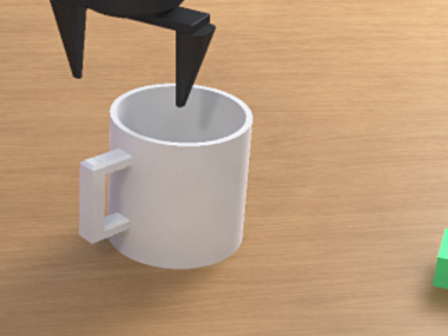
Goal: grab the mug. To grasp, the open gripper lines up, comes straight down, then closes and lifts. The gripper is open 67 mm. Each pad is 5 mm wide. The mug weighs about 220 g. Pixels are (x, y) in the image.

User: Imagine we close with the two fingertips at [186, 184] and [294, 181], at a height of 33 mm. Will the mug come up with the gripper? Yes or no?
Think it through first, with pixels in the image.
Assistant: Way in: clear.
The fingers overlap it by 48 mm from their tips.
Width at the pads: 3 mm
Once gripped, the pads press on it head-on.
Weight: about 220 g
Center of mass: [170, 186], 45 mm horizontally from the middle of where it's gripped
The pads can hold that.
Answer: Yes
